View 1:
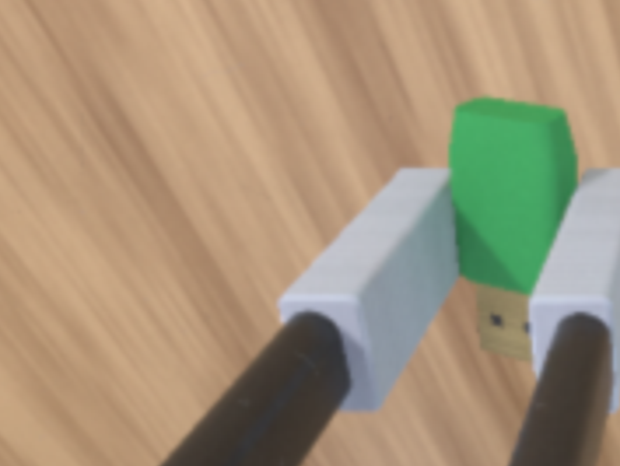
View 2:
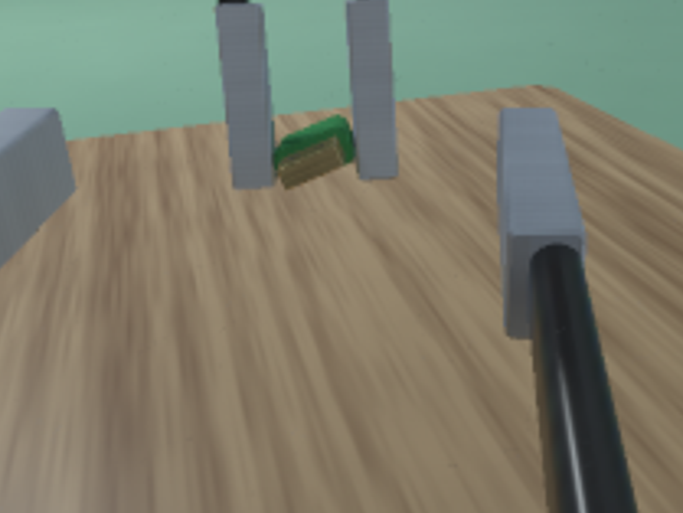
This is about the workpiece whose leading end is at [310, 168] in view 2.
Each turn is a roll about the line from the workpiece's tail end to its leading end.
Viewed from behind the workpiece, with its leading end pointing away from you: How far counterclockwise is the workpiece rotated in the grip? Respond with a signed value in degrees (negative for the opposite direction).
-20
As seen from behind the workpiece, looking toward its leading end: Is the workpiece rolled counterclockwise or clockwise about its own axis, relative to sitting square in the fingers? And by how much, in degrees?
20° clockwise
